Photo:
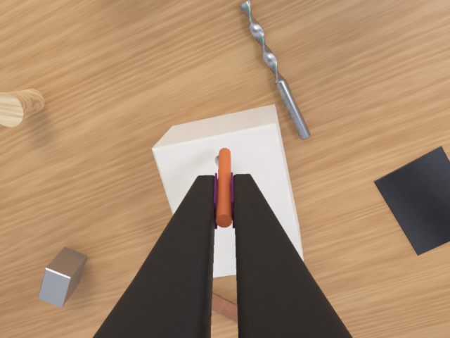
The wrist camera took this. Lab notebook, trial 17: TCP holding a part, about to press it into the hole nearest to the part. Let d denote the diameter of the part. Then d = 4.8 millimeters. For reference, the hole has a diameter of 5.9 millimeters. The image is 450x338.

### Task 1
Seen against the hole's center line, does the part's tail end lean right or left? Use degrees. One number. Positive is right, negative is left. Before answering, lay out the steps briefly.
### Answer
Tip at (224,153)
30 mm back along its center line: (224,190)
If it were straight, that would be at (214,182)
The difference has a component of 11.9 px right
At about 2.98 px/mm, that's 11.9 / 2.98 = 4.0 mm
Its tail end leans asin(4.0 / 30) = 8° that way, so its tip points left
Answer: 8

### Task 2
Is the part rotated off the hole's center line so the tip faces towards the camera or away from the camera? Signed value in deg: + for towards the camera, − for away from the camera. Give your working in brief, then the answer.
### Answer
Tip at (224,153)
30 mm back along its center line: (224,190)
If it were straight, that would be at (214,182)
The difference has a component of 5.1 px away from the camera
At about 2.71 px/mm, that's 5.1 / 2.71 = 1.9 mm
Its tail end leans asin(1.9 / 30) = 4° that way, so its tip points towards the camera
Answer: 4

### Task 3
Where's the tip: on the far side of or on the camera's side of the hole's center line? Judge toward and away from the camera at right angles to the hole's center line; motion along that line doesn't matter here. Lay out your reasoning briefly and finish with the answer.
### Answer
Tip at (224,153), hole at (221,161)
Gap along the axis ≈ 9.0 mm
Pushed straight in, it lands at (227,146)
Its miss has a component of 16.2 px towards the camera
Scale that way ≈ 2.19 px/mm
Offset = 16.2 / 2.19 = 7.4 mm
Answer: camera's side
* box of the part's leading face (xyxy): [218, 147, 230, 158]
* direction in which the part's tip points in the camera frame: [-0.01, -0.46, 0.89]
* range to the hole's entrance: 16.9 cm
